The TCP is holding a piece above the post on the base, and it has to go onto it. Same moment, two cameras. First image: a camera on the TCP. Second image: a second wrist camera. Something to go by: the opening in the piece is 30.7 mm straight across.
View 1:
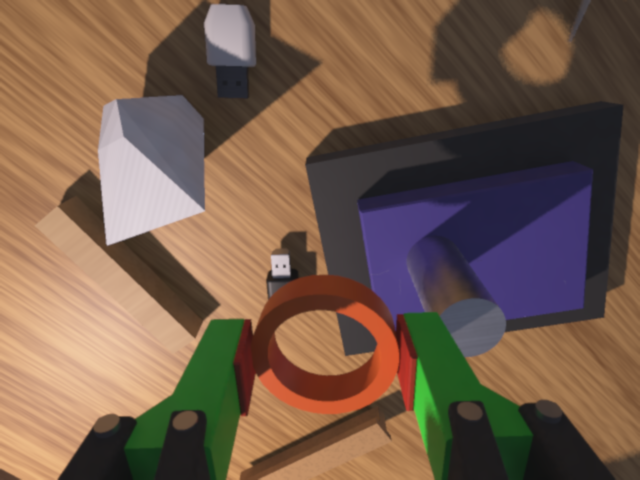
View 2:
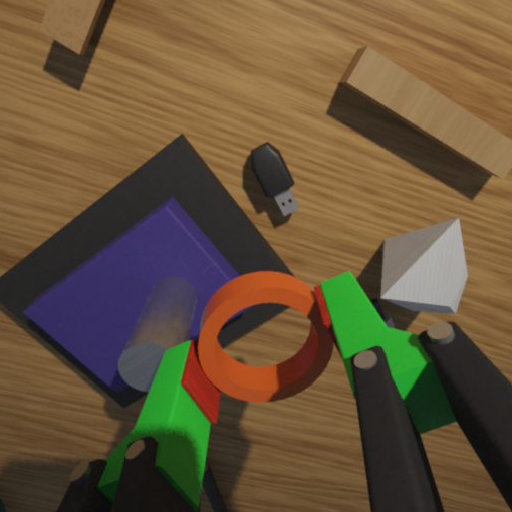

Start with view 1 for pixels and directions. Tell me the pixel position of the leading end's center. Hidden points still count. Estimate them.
(326, 334)
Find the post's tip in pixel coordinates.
(470, 328)
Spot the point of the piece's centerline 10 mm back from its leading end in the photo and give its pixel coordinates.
(324, 356)
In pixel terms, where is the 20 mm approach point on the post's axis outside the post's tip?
(494, 375)
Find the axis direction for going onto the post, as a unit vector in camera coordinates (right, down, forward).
[0.01, -0.40, 0.92]
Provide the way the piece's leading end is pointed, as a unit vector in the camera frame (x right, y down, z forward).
[0.08, -0.40, 0.91]
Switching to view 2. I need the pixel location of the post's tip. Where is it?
(149, 368)
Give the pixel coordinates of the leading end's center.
(263, 327)
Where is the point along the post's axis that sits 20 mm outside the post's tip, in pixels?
(133, 415)
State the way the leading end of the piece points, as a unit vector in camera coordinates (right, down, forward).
[-0.09, -0.36, 0.93]
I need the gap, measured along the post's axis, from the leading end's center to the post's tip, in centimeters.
0.31
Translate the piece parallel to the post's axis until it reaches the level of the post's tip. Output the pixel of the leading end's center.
(263, 322)
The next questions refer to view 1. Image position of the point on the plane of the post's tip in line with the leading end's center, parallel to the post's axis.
(326, 328)
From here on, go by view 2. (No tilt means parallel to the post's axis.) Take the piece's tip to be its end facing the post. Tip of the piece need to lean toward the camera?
Yes
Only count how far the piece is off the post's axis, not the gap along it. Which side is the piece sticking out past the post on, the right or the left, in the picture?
right
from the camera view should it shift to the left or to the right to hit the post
to the left
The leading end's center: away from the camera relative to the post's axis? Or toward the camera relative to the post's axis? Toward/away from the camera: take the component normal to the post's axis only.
toward
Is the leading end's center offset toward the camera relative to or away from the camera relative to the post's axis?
toward
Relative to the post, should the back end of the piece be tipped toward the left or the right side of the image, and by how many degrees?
Toward the left side, 3 degrees
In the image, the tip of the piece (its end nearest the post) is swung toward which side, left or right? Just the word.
left
